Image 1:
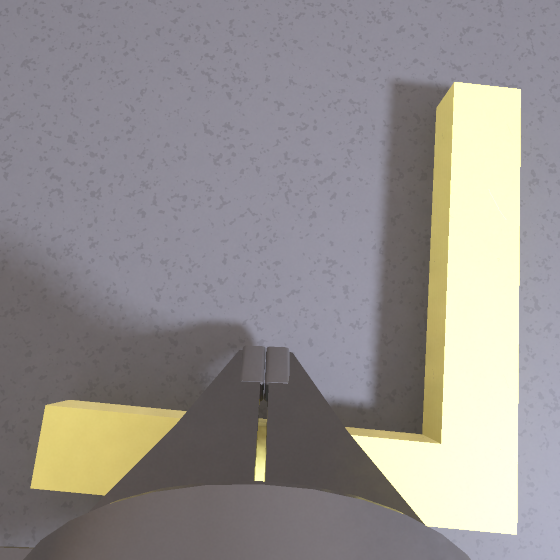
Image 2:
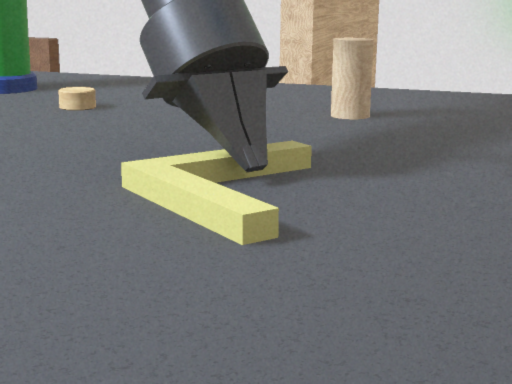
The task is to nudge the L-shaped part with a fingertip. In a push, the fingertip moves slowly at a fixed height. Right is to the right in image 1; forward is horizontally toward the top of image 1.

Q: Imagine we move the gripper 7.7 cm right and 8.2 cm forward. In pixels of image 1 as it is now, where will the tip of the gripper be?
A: (481, 124)

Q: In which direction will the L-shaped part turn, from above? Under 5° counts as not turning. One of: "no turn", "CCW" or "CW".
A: CW
